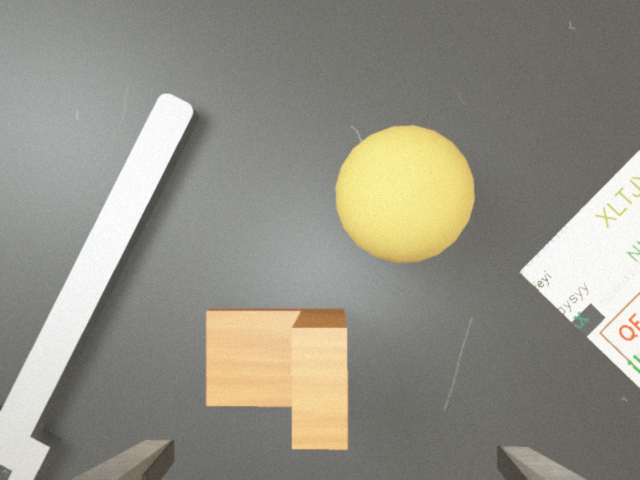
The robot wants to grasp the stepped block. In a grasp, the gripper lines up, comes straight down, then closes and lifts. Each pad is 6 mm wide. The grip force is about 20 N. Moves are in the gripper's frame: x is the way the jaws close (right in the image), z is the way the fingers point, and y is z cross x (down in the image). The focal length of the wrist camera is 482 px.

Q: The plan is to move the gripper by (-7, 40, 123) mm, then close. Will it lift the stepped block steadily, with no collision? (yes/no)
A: yes
